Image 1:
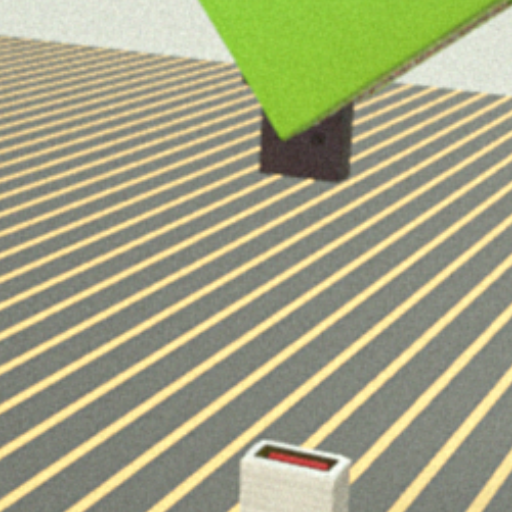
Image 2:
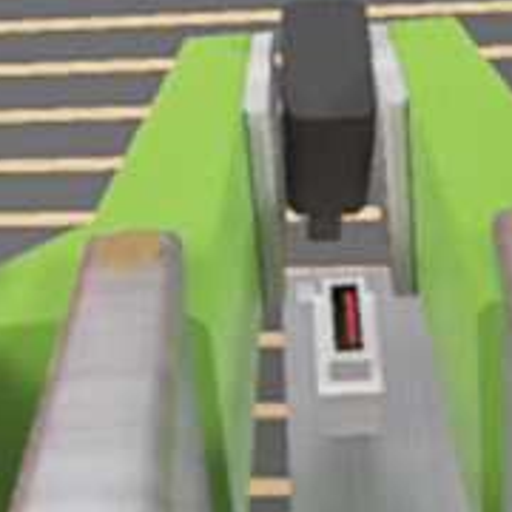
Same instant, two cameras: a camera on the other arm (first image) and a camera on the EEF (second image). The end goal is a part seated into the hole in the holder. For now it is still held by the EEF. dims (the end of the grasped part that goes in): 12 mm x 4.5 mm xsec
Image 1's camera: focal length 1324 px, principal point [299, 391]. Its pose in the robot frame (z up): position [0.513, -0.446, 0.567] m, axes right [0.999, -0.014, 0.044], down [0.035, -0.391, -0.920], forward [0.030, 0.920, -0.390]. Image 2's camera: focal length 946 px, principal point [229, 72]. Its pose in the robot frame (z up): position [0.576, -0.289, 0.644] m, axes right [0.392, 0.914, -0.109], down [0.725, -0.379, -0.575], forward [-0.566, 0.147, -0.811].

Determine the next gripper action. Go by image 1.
Tilt the part's upper end 3° nearer to the camera, pivoting on its tip. Shift the part 1 mm to the right and 3 mm further from the camera. Then push it straight in.
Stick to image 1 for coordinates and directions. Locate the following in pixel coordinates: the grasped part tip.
[303, 175]
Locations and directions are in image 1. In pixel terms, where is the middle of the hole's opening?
[296, 458]
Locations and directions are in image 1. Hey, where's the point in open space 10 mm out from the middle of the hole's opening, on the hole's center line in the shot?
[299, 398]
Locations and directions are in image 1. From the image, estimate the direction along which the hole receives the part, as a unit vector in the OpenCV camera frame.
[-0.04, 0.92, 0.39]
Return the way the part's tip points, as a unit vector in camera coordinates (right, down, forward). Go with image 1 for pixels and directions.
[-0.06, 0.94, 0.34]
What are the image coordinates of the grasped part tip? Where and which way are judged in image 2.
[321, 203]
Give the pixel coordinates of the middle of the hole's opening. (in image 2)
[346, 317]
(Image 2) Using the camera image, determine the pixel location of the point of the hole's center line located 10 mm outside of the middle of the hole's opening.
[345, 295]
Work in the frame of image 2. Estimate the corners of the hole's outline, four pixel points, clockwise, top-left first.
[329, 284], [357, 282], [364, 351], [334, 352]
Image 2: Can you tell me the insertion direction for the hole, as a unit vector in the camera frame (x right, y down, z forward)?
[0.11, 0.57, 0.81]
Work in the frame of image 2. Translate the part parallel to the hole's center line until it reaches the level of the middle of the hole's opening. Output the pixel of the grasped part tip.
[329, 319]
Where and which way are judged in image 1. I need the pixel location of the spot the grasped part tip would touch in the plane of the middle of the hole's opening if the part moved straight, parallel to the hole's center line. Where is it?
[290, 466]
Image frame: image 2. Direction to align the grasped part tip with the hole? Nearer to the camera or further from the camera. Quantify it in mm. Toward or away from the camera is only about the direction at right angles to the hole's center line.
0 mm
